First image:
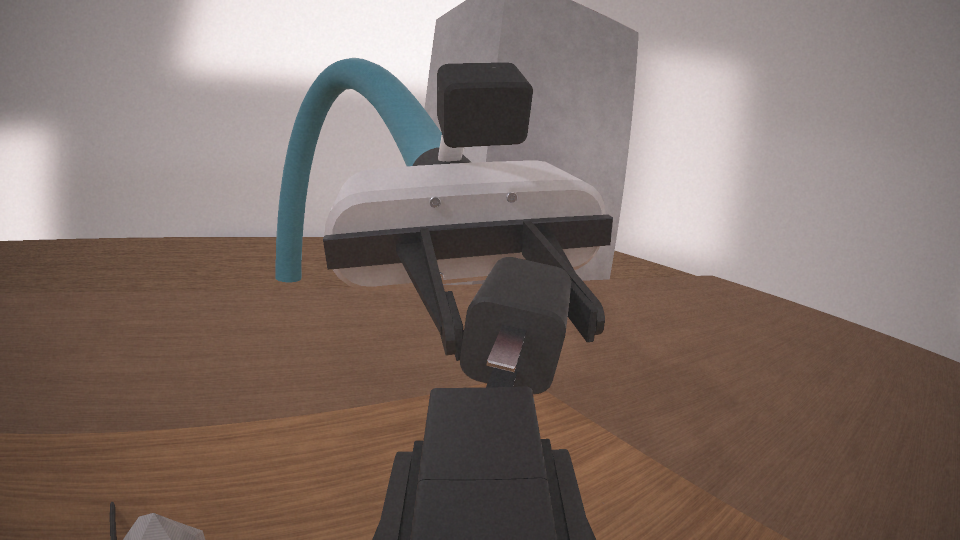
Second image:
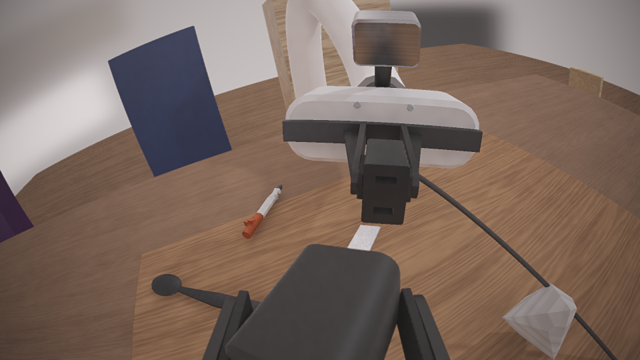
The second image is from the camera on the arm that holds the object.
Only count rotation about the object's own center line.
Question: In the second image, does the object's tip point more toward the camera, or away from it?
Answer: Away
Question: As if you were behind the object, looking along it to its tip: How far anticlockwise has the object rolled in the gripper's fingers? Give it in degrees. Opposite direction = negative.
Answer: 10
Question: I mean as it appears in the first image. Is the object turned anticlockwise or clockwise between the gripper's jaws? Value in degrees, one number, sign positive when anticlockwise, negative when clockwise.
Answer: -10
